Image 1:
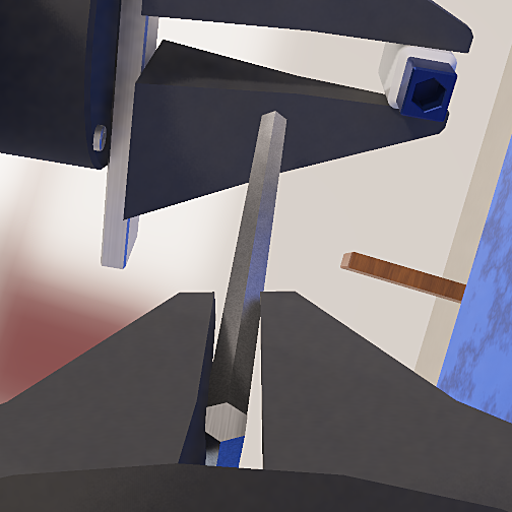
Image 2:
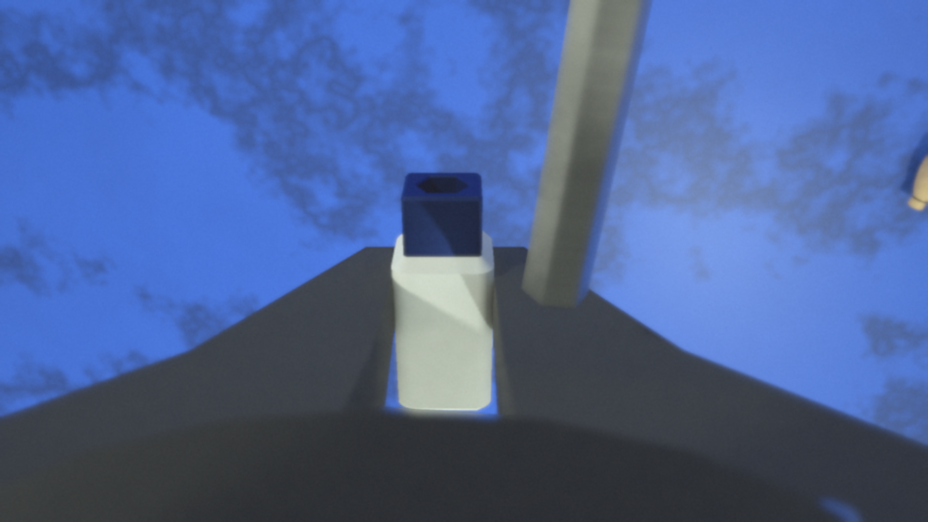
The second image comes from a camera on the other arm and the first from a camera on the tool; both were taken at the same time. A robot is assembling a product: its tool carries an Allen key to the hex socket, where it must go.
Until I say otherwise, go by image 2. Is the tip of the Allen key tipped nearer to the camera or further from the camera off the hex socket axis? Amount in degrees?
1 deg further
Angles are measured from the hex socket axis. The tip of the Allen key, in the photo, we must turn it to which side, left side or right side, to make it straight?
right
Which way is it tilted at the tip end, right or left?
left
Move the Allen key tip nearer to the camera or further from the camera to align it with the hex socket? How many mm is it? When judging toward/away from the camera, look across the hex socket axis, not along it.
28.0 mm further
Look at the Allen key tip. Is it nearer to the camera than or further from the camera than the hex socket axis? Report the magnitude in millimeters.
28.0 mm nearer
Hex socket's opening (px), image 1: (429, 95)
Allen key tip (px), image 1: (273, 123)
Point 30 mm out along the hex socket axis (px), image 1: (458, 152)
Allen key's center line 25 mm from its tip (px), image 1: (263, 185)
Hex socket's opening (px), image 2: (442, 184)
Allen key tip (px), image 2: (554, 293)
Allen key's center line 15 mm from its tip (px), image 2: (586, 127)
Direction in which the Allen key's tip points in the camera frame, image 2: [-0.10, 0.87, 0.48]
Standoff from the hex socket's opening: 0.9 mm
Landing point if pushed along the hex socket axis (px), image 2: (553, 302)
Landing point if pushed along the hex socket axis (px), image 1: (273, 121)
